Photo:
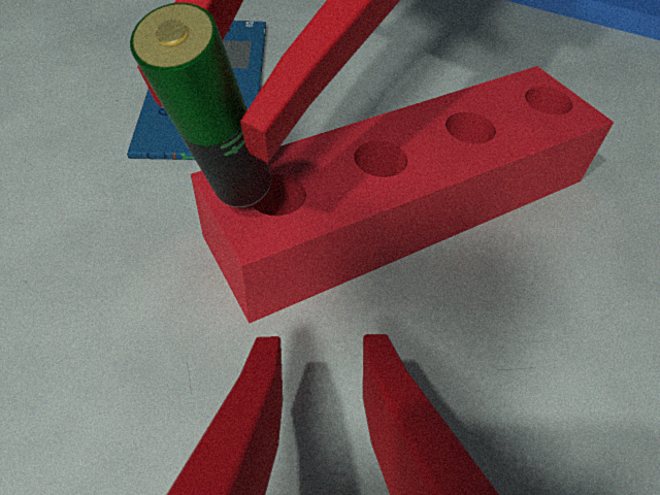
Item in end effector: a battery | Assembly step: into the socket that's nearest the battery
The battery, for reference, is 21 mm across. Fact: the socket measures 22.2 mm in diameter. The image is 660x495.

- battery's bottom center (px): x=242, y=181
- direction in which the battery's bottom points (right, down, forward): [0.09, 0.38, 0.92]
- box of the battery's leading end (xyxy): [213, 156, 271, 207]
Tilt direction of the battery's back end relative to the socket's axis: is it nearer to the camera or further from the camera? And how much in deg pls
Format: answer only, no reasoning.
16° nearer
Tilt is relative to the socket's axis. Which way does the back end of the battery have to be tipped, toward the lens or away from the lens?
Away from the lens
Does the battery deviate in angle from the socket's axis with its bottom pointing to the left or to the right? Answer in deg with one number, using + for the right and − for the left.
10
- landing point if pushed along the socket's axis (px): x=244, y=203
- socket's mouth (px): x=277, y=194
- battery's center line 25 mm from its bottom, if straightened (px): x=236, y=124
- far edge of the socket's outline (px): x=275, y=174
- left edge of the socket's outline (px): x=247, y=196
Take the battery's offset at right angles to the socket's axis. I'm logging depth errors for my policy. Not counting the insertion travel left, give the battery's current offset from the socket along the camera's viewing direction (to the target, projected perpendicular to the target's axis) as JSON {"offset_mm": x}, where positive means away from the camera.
{"offset_mm": -4}
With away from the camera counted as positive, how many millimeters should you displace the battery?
4 mm
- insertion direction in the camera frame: [-0.05, 0.63, 0.77]
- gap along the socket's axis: 11 mm
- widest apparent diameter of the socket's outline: 59 px
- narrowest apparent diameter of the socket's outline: 41 px
